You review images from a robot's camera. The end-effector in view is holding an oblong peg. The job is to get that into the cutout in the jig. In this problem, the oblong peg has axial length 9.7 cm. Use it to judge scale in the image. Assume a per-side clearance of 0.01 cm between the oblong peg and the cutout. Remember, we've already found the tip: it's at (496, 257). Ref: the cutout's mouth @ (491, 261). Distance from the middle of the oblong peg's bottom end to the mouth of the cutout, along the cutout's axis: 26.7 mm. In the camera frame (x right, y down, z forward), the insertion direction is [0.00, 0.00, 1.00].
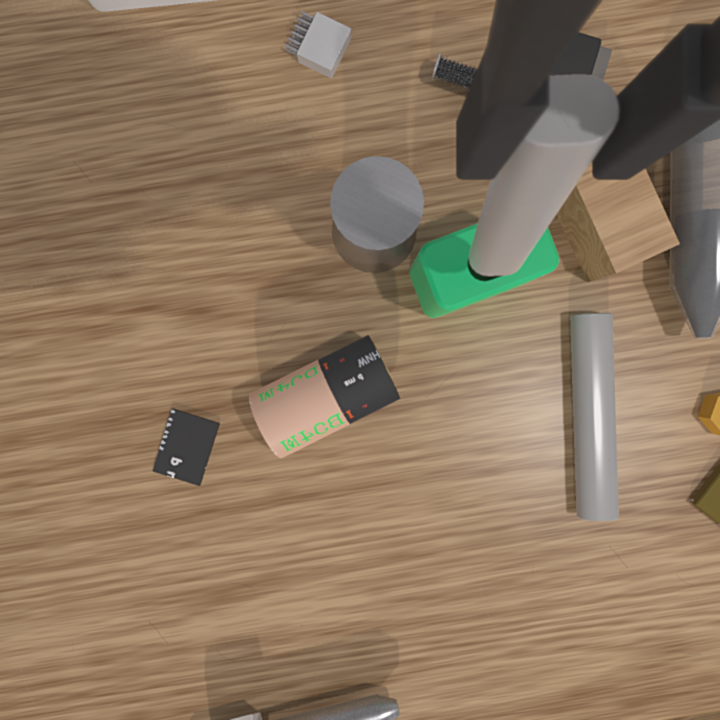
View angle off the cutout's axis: 16°
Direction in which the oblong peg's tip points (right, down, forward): [0.11, 0.10, 0.99]
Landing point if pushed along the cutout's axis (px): (479, 268)
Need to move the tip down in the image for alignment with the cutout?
No
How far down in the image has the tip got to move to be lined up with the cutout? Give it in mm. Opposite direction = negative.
-2.9
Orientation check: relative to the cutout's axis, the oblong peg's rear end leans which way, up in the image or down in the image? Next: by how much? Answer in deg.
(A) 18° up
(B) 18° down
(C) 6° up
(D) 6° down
C
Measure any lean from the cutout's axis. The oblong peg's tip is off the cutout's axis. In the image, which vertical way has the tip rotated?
Down
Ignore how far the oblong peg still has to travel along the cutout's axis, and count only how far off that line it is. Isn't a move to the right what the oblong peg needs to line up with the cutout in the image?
Yes
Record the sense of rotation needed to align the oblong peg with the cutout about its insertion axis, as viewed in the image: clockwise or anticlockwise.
anticlockwise
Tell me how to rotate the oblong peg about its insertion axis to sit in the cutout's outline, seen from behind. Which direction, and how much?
Counterclockwise, 21 degrees
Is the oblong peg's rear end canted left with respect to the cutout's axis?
Yes
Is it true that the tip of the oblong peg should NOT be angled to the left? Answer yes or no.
no
